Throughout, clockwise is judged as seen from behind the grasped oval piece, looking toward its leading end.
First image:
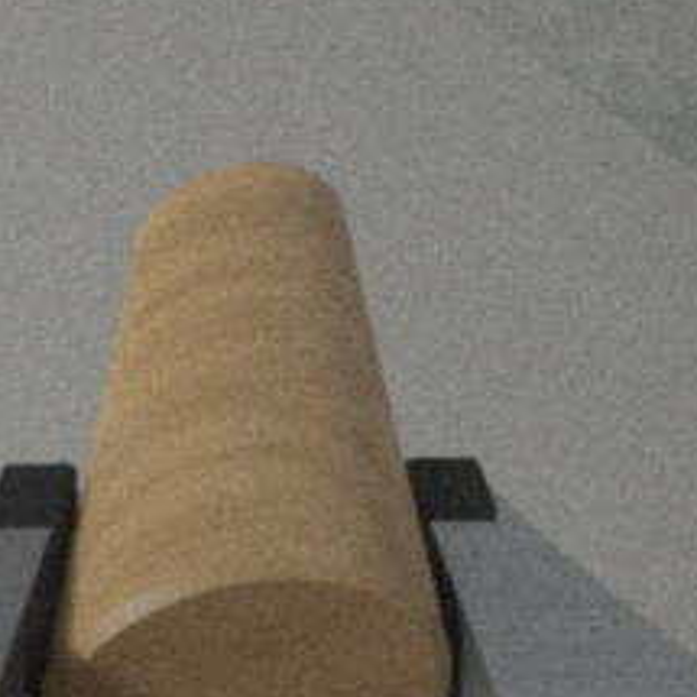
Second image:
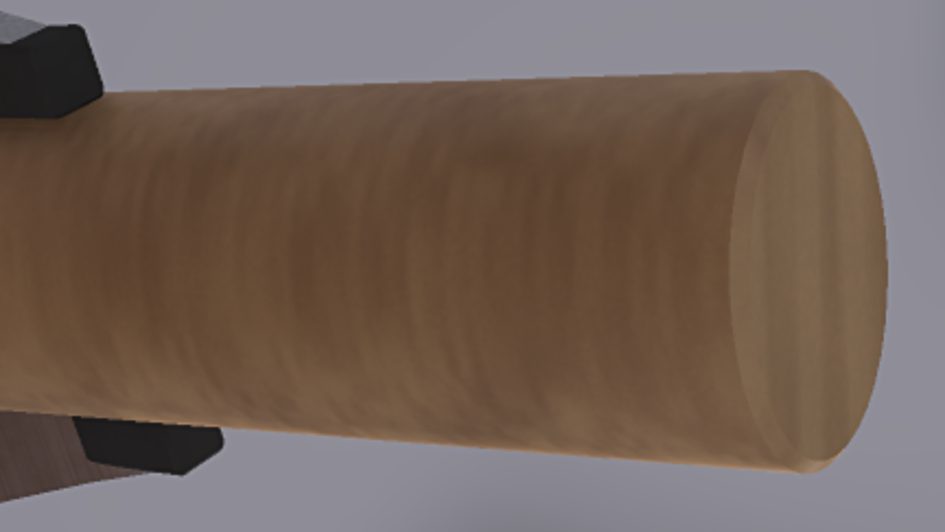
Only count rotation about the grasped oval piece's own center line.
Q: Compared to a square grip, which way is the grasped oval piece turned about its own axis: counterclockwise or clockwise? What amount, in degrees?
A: 20° counterclockwise
